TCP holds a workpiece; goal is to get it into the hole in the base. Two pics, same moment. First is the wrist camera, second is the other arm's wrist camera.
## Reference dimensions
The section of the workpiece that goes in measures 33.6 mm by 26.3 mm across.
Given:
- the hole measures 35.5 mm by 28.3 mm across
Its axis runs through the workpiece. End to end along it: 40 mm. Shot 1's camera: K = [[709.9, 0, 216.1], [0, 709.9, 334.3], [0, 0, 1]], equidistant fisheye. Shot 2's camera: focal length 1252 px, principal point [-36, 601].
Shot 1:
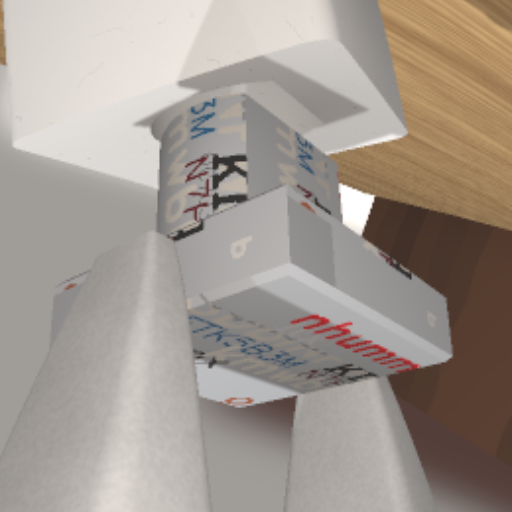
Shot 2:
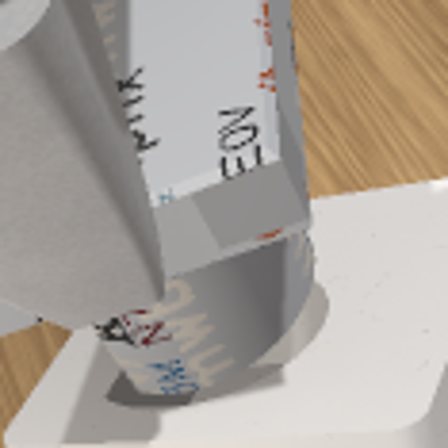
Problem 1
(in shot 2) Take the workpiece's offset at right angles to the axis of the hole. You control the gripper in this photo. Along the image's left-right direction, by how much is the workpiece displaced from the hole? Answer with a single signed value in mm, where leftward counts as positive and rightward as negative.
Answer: -0.9 mm

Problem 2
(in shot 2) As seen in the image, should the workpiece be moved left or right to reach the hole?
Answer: Left

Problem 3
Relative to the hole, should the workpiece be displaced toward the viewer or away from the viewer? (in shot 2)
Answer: Toward the viewer

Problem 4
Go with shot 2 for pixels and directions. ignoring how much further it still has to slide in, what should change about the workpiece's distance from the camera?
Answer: make it closer

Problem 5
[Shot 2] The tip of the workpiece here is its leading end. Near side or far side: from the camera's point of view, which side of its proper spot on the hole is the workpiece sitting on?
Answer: Far side

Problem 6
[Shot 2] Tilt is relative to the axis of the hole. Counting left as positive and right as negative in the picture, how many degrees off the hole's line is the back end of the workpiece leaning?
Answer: 10°

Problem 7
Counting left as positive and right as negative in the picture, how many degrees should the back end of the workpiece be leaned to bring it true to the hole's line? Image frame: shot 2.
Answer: -10°

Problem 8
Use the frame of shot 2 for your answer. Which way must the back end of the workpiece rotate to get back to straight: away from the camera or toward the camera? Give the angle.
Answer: Away from the camera, 17°

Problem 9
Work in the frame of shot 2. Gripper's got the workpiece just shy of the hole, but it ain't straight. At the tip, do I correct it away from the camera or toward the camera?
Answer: Toward

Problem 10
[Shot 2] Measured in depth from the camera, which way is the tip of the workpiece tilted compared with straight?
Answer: Away from the camera

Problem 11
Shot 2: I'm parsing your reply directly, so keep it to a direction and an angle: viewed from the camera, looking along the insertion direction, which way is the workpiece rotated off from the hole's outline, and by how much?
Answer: counterclockwise 15°
